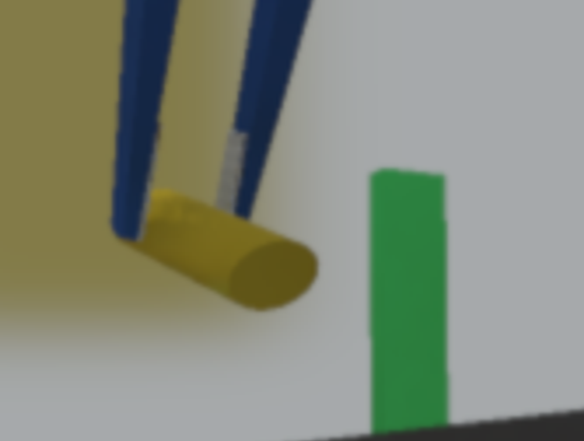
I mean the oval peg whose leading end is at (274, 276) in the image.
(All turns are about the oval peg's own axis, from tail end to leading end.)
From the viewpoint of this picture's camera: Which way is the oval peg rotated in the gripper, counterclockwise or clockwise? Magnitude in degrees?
16 degrees counterclockwise
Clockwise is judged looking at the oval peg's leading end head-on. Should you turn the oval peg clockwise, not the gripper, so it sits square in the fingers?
Yes
